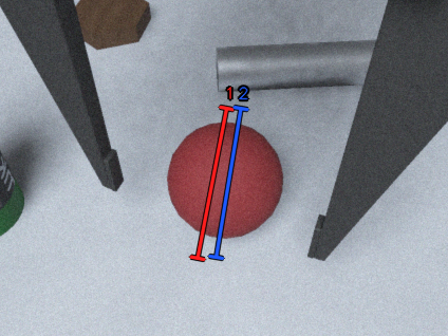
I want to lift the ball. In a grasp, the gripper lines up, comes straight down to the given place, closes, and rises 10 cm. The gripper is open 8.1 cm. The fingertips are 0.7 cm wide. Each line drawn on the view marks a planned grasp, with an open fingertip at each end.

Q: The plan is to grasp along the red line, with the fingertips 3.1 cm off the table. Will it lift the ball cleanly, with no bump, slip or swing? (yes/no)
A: yes
